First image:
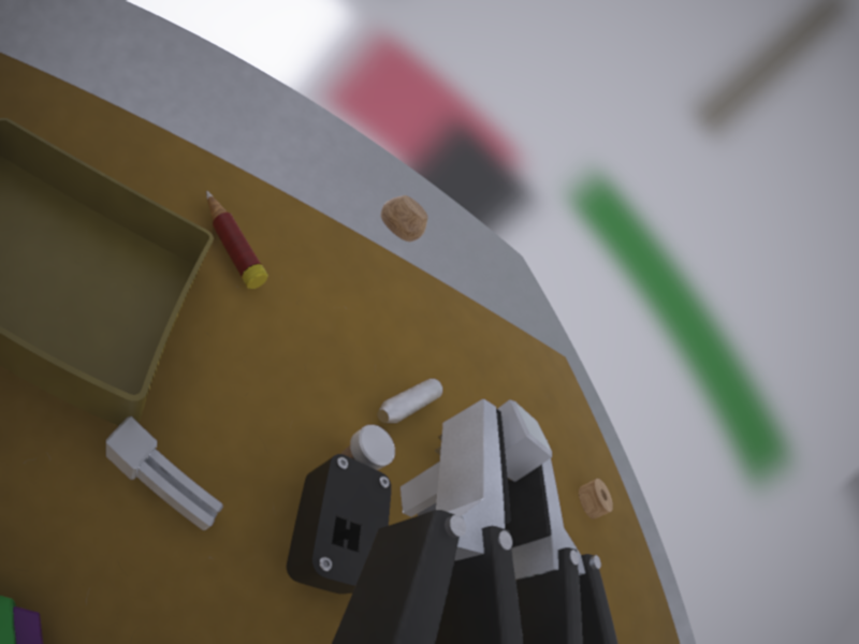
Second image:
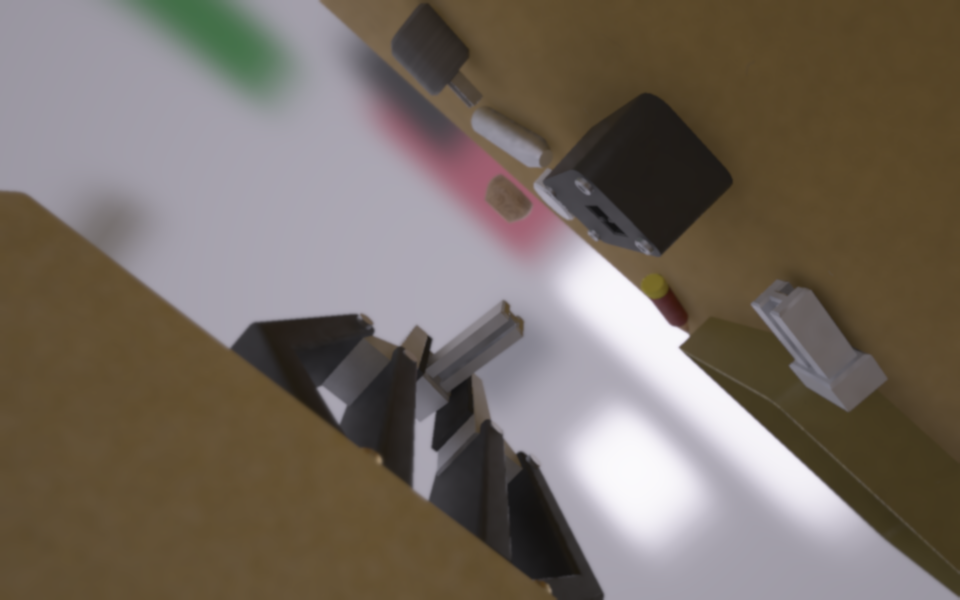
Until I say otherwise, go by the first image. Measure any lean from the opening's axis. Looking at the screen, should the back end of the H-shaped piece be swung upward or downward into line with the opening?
downward

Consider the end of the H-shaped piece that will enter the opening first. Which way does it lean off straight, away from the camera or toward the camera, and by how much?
Toward the camera, 12°

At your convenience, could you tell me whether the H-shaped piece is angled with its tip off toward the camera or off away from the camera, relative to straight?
Toward

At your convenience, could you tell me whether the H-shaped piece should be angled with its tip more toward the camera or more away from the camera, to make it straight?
Away

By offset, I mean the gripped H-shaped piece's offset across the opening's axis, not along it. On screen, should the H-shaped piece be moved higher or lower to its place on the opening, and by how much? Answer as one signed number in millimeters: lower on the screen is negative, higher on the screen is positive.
-0.9 mm

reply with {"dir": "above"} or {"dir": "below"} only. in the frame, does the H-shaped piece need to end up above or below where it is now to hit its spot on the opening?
{"dir": "below"}

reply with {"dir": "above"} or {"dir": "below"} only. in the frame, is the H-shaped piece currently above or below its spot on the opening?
{"dir": "above"}
